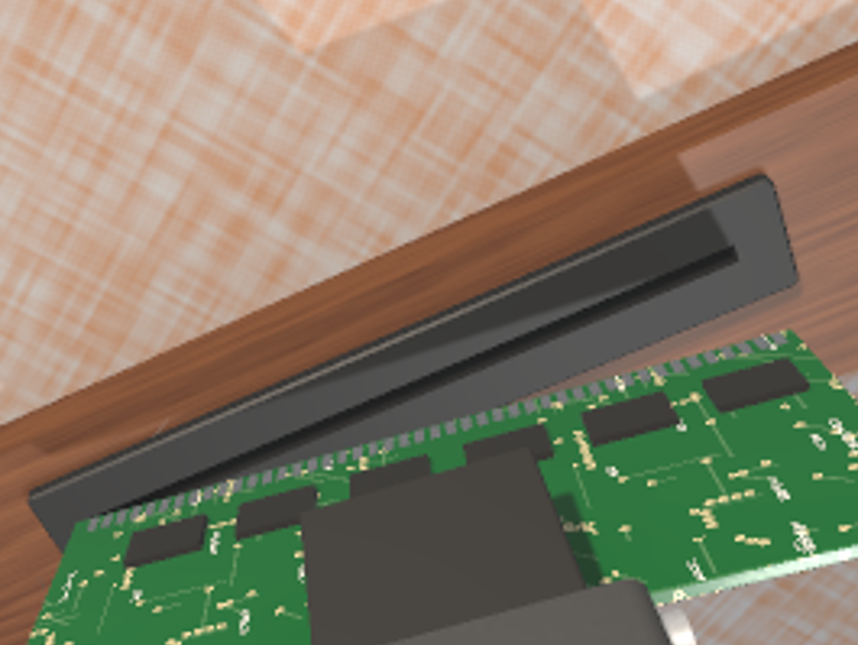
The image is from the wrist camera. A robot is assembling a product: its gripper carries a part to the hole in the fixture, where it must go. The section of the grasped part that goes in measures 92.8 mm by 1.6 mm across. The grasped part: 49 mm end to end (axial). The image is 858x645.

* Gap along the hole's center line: 12.0 mm
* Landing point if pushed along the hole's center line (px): (406, 392)
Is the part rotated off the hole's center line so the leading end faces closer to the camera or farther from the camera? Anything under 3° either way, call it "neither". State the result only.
Farther
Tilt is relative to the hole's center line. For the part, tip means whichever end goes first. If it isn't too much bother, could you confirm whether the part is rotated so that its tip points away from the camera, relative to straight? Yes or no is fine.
Yes
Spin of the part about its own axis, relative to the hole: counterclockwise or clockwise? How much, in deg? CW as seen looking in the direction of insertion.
7° clockwise
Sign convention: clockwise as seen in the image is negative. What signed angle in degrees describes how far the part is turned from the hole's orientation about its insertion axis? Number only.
-7
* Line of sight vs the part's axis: 24°
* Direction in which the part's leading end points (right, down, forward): [0.04, -0.46, 0.89]
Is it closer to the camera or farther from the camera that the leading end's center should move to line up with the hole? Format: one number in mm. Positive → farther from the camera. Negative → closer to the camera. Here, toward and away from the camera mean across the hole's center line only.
0.4
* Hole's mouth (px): (397, 396)
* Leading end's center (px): (417, 435)
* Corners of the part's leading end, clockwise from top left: (92, 517), (770, 333), (772, 345), (97, 527)
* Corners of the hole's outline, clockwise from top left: (97, 514), (723, 249), (728, 266), (106, 528)
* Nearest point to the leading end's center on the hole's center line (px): (407, 440)
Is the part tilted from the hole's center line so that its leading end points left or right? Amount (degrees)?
3° right
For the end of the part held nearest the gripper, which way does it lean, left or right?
left
